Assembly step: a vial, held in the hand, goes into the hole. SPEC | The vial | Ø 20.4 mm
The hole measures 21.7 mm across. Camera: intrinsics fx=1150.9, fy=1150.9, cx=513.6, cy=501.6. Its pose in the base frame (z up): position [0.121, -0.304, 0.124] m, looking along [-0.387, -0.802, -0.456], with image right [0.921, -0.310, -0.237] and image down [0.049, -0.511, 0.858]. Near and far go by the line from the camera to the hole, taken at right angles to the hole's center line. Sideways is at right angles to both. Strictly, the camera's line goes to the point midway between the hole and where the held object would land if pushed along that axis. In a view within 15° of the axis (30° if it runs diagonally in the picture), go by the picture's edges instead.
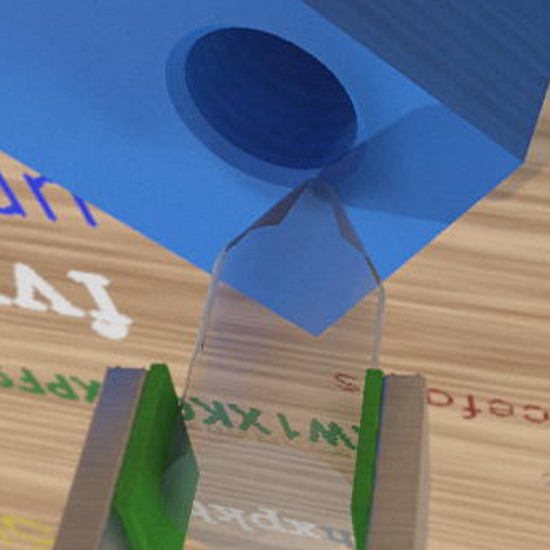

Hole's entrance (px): (266, 113)
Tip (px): (316, 195)
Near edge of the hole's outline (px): (290, 53)
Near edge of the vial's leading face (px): (322, 180)
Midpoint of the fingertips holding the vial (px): (278, 421)
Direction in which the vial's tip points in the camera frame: [0.01, -0.79, 0.61]
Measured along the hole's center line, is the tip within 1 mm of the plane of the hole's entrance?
Yes
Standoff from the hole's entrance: 0.9 mm
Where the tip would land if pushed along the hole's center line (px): (318, 190)
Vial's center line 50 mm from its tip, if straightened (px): (171, 533)
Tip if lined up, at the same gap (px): (264, 118)
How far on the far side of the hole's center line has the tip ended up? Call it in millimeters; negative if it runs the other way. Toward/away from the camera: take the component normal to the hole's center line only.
8.7
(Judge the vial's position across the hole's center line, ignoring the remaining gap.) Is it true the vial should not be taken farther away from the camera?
Yes
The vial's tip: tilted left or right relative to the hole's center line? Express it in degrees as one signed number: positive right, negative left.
-8
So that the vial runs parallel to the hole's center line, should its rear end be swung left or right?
Left
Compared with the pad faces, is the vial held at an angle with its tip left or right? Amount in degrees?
0°
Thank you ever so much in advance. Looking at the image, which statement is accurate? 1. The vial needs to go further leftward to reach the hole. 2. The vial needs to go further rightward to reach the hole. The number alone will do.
1
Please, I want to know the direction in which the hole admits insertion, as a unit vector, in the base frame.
[0.00, 0.00, -1.00]
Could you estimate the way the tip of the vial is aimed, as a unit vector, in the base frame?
[-0.27, -0.08, -0.96]
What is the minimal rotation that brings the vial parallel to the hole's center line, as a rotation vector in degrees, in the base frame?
[5, -16, 0]
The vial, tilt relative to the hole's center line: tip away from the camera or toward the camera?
Away
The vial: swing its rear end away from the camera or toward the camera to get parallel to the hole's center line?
Away
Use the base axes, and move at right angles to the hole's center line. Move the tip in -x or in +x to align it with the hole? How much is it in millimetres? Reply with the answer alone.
-x, 0.6 mm
